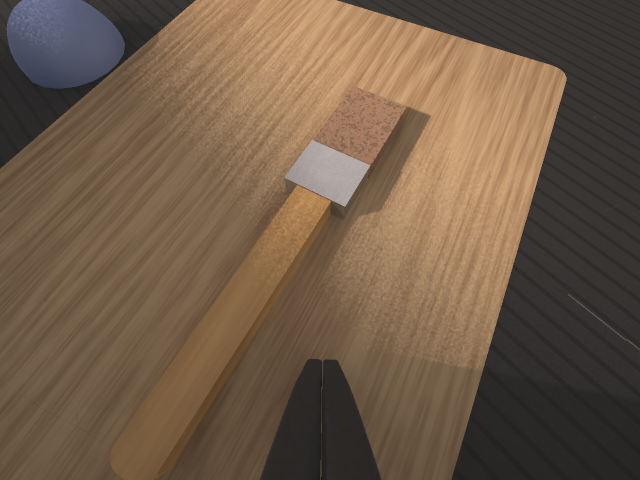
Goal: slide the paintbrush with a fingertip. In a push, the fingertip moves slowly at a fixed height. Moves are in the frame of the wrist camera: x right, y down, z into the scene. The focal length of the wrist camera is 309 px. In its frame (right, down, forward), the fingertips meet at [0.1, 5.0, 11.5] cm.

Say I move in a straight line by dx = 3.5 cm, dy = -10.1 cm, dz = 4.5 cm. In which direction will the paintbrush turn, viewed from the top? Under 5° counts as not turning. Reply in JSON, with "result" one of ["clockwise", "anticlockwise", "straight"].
{"result": "straight"}

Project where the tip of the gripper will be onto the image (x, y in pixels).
[388, 140]

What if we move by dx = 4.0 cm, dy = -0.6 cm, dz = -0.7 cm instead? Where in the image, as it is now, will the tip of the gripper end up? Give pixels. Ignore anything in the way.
[435, 365]

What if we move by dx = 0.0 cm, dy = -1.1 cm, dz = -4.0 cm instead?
[323, 395]

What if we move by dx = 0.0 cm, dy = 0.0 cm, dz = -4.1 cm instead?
[323, 447]
